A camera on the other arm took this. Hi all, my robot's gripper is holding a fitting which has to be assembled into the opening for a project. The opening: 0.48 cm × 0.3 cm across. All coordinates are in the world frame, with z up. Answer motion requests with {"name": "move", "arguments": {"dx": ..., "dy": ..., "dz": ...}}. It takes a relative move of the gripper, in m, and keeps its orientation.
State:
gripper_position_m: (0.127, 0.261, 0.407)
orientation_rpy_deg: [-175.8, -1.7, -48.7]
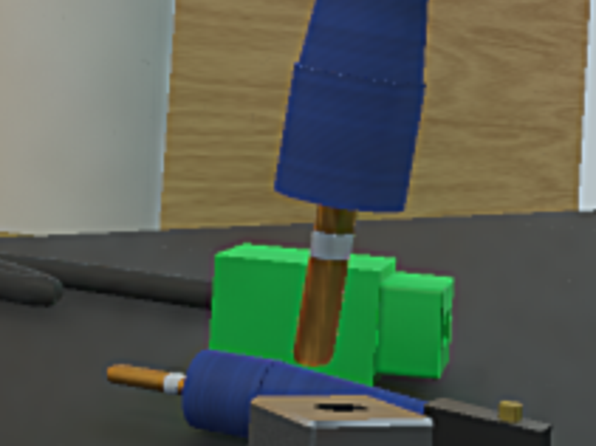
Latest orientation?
[-175.8, -1.7, -48.7]
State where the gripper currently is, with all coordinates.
(0.127, 0.261, 0.407)
